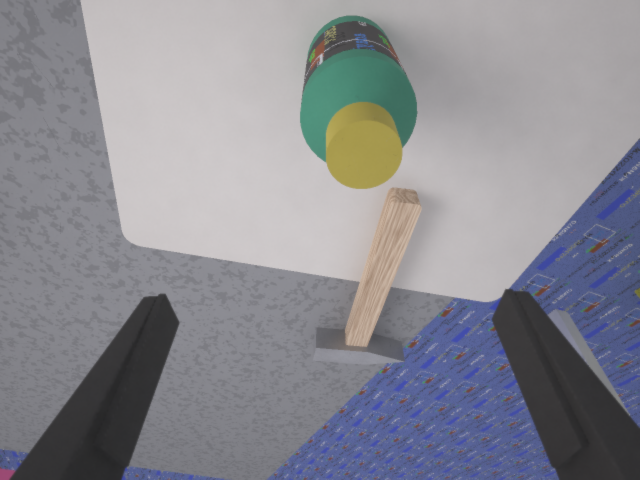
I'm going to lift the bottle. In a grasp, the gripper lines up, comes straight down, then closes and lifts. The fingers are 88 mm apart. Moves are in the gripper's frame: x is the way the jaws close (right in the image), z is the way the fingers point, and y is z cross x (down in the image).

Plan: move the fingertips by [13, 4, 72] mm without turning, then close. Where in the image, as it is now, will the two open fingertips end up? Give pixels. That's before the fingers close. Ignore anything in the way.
[258, 177] and [466, 172]

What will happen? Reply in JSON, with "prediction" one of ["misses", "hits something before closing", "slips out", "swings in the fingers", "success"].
{"prediction": "slips out"}

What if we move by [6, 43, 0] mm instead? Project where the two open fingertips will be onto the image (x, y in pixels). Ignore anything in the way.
[228, 382] and [479, 381]

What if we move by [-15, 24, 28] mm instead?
[176, 287] and [409, 284]

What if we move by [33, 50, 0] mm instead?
[305, 392] and [551, 391]

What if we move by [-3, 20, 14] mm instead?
[196, 311] and [457, 308]

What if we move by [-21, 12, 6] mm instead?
[125, 317] and [411, 314]

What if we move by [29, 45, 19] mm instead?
[295, 338] and [522, 336]

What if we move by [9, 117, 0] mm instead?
[264, 457] and [446, 457]

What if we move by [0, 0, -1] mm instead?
[172, 312] and [499, 307]
